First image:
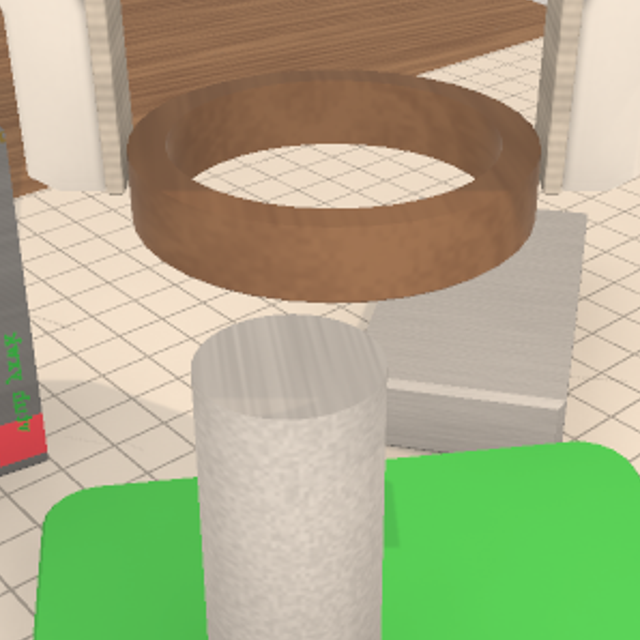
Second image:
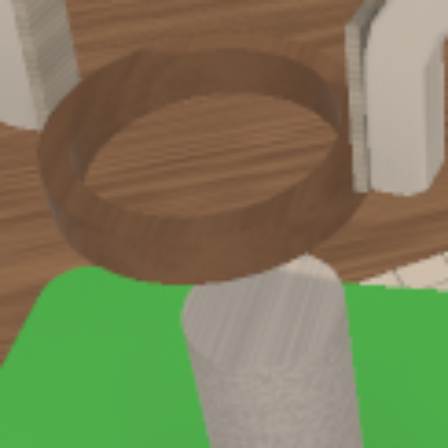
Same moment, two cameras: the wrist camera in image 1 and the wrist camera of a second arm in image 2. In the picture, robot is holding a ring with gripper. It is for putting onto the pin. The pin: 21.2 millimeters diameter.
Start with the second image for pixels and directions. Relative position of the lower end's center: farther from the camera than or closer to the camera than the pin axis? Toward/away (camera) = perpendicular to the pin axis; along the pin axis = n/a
Farther

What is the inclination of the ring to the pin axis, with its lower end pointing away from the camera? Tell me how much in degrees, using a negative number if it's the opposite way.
0

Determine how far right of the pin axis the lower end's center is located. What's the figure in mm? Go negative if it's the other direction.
-2.8
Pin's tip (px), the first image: (289, 363)
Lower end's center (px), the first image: (333, 206)
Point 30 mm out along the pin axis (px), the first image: (284, 100)
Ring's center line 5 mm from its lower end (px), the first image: (333, 159)
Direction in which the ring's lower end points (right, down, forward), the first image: [0.00, 0.88, 0.47]
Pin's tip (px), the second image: (263, 305)
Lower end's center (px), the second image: (216, 172)
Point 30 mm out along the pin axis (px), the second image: (232, 127)
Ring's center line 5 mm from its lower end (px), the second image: (210, 141)
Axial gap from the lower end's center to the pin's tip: 19.9 mm
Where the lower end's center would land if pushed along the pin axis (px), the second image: (237, 285)
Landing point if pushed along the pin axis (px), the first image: (333, 375)

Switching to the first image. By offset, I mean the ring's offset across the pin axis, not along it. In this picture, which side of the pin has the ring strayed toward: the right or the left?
It has strayed toward the right.

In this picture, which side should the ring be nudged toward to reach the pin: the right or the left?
It should be nudged toward the left.
